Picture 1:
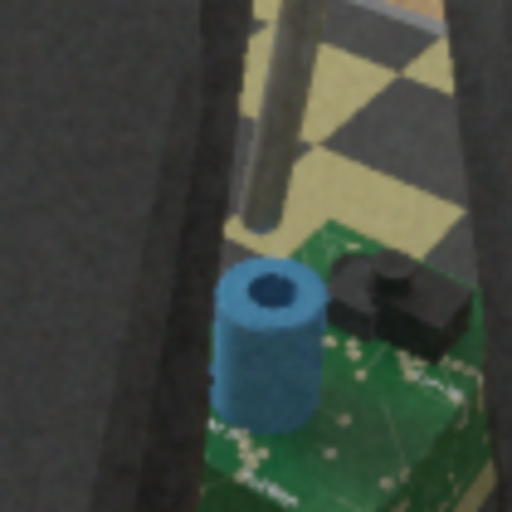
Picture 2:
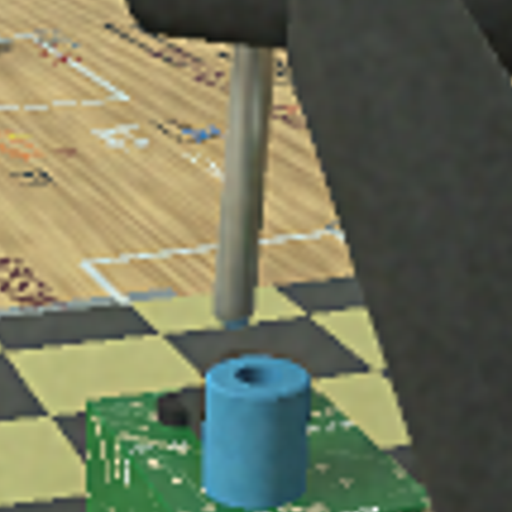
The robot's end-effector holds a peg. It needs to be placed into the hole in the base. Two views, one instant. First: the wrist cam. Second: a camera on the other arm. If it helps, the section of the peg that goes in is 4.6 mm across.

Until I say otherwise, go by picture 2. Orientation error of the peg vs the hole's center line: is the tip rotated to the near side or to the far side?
Near side
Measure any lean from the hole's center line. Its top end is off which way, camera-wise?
Away from the camera.
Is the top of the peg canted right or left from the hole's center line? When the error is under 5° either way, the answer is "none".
none
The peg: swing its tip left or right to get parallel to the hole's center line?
Right
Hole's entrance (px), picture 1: (273, 291)
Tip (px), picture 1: (257, 230)
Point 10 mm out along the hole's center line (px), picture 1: (279, 209)
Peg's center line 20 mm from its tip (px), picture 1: (292, 61)
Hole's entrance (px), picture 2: (258, 375)
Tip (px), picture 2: (231, 326)
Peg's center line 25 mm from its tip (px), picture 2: (250, 92)
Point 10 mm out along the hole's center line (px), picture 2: (261, 287)
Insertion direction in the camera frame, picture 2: [0.01, 0.99, 0.16]
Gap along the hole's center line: 5.7 mm
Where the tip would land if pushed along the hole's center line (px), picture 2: (230, 376)
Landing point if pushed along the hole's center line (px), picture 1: (254, 275)
